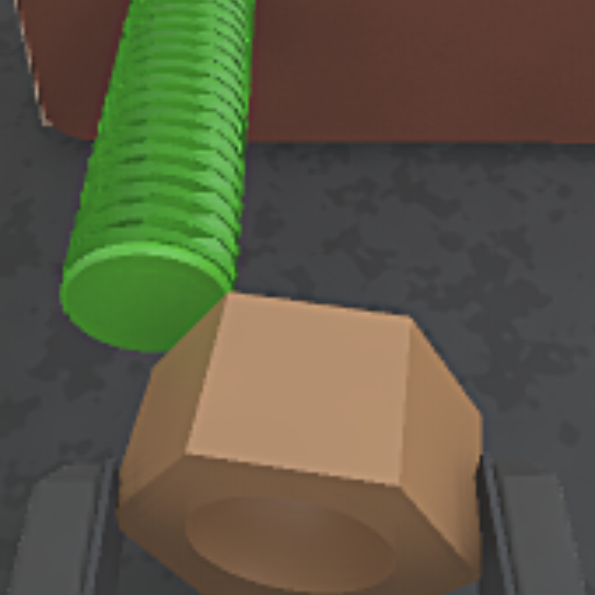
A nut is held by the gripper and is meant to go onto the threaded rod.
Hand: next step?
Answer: Swing the nut's tail end 9° right, pivoting on its leading end. Move the nut 1.54 cm left and 0.47 cm towards the camera. Then push it straight on.
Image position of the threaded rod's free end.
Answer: (147,305)
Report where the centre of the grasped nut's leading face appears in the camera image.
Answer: (315,387)
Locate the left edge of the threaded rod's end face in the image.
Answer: (64,302)
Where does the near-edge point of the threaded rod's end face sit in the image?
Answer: (145,254)
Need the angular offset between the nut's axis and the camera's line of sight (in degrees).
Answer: 60°
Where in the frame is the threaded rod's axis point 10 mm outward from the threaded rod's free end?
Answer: (130,412)
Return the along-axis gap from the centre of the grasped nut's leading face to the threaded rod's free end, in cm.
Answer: 0.46 cm
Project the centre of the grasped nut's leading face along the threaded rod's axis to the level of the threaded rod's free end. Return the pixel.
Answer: (314,341)
